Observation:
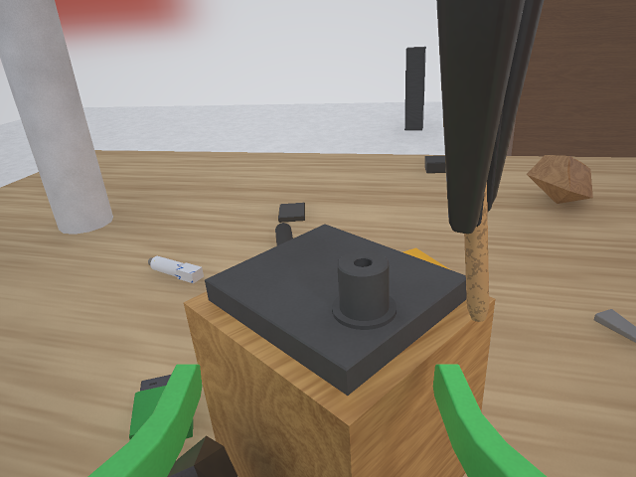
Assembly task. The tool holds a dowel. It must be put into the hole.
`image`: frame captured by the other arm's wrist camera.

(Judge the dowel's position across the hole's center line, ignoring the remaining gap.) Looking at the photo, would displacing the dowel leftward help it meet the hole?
Yes
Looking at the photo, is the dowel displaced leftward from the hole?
No
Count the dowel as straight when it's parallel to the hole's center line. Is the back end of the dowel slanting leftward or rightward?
It slants leftward.
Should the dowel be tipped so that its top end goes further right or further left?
right
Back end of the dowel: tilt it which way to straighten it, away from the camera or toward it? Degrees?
Toward the camera, 8°
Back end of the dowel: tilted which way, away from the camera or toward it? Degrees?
Away from the camera, 8°
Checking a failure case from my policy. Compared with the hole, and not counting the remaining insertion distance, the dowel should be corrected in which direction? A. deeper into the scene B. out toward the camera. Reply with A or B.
A
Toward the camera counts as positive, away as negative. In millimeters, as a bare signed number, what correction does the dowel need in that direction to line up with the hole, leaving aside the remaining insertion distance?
-22
